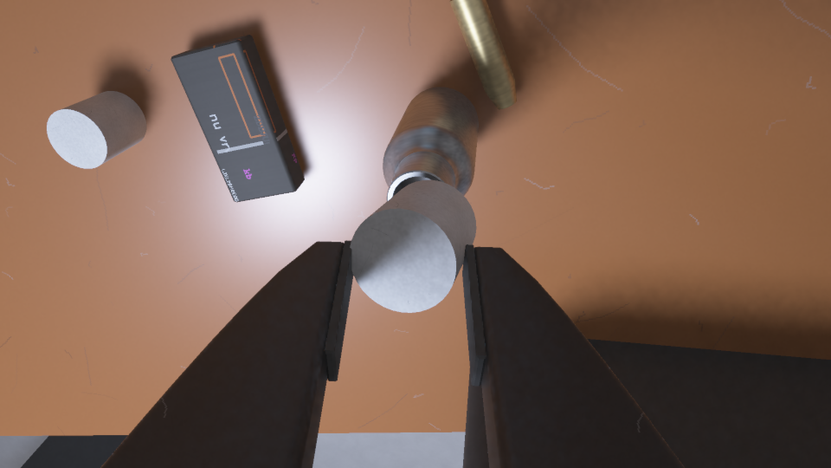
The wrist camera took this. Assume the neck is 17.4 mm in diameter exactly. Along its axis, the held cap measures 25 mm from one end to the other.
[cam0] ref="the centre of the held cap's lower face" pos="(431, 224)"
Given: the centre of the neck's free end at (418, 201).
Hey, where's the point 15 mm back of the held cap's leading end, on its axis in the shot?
(414, 245)
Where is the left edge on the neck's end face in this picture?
(386, 193)
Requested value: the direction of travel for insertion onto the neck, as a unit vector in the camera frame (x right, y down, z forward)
[0.13, -0.49, 0.86]
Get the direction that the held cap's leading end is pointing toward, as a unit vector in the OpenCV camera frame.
[0.26, -0.32, 0.91]
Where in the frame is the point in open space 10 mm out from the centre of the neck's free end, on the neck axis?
(413, 219)
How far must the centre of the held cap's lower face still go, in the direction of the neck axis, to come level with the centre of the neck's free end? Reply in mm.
12 mm
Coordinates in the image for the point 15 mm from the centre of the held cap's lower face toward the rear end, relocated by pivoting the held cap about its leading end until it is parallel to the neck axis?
(423, 257)
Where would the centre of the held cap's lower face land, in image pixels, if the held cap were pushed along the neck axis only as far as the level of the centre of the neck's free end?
(435, 202)
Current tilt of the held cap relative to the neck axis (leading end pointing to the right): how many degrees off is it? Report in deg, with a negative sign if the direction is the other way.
10
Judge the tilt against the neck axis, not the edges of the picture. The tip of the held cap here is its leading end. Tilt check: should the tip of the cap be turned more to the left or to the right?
left
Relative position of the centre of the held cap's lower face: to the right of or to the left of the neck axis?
Right
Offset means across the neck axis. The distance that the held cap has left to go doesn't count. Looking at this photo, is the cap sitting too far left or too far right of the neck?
It's sitting too far right.
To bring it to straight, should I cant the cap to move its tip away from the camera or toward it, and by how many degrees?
Tip toward the camera, 9°
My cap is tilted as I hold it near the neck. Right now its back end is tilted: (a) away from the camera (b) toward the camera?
b
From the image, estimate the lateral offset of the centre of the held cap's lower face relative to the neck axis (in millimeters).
5
